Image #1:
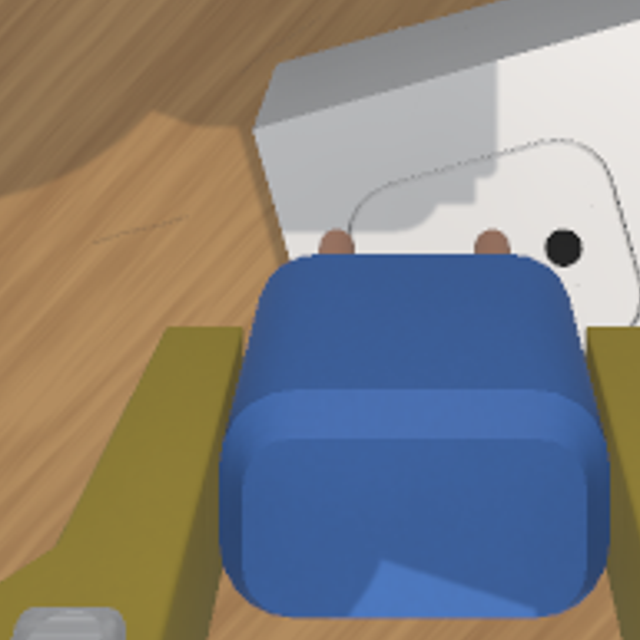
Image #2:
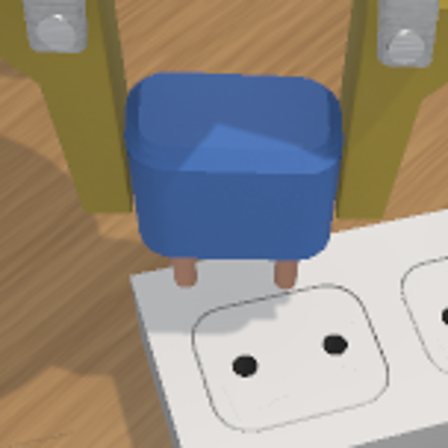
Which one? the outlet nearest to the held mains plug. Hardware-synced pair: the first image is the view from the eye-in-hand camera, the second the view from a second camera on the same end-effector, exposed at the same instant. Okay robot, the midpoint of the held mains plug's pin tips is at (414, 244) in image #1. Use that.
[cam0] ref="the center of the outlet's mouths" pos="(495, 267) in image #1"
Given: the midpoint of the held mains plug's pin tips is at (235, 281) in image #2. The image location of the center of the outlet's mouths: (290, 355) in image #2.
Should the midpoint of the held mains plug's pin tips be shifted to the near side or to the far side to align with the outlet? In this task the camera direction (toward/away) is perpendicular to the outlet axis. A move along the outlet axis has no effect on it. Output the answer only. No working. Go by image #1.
Far side
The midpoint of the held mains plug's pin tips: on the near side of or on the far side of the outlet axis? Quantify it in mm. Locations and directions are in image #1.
Near side, 10 mm
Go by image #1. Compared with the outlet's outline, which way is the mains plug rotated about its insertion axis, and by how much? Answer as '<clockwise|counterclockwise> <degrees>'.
clockwise 16
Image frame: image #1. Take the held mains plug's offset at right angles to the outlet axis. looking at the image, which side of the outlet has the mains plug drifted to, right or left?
left
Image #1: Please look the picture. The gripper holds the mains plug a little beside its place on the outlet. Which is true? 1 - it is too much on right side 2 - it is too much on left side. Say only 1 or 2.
2
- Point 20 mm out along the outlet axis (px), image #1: (509, 371)
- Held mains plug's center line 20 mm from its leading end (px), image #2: (235, 207)
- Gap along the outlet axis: 11 mm
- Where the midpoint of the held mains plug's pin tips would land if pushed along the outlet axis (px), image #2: (236, 315)
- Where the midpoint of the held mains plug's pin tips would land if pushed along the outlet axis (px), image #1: (414, 197)
